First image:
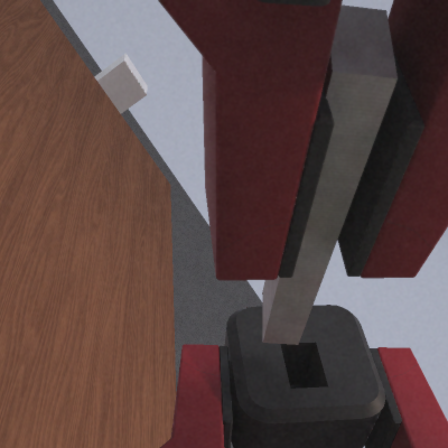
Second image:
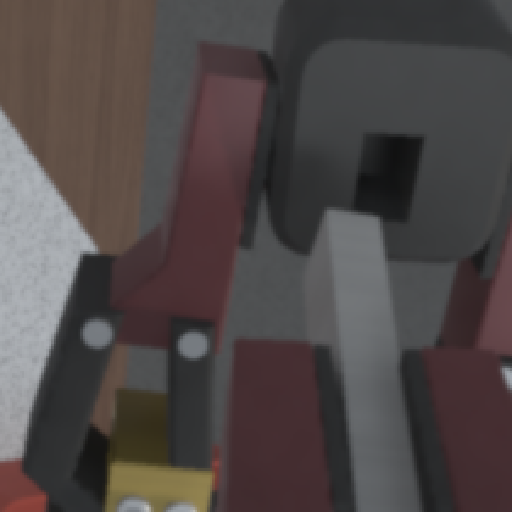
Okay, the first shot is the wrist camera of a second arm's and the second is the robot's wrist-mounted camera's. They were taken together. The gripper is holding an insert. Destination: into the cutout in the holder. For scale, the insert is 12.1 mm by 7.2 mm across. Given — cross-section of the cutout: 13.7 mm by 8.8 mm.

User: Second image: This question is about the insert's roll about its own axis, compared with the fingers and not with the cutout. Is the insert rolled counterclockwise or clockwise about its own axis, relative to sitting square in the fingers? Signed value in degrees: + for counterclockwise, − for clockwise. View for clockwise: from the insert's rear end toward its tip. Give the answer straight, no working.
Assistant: -7
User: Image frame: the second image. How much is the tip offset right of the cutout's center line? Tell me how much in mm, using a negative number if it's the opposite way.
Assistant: -9
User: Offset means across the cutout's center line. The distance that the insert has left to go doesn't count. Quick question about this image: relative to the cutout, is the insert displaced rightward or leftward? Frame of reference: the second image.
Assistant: It's displaced leftward.
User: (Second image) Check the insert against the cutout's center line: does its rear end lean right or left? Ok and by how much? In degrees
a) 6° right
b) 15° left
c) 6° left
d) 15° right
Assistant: c
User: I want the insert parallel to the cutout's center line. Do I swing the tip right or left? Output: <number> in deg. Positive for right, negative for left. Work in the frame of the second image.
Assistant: -6
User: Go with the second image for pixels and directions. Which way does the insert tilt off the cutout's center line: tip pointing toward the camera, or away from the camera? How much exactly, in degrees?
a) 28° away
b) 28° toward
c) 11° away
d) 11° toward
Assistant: d
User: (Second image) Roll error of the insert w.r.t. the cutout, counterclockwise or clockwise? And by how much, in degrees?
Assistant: clockwise, 7°
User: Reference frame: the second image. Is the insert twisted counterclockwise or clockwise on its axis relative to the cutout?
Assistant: clockwise
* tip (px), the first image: (279, 318)
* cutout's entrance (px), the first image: (303, 364)
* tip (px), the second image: (340, 247)
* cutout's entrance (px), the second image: (386, 178)
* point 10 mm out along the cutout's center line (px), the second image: (397, 210)
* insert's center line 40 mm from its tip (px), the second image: (365, 479)
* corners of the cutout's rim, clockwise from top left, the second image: (364, 132), (425, 135), (408, 222), (350, 219)
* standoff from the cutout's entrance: 18 mm
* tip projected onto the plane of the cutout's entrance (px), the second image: (325, 189)
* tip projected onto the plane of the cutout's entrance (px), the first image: (268, 373)
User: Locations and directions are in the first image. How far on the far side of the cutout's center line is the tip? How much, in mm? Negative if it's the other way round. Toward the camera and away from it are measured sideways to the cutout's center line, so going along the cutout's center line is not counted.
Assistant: -5
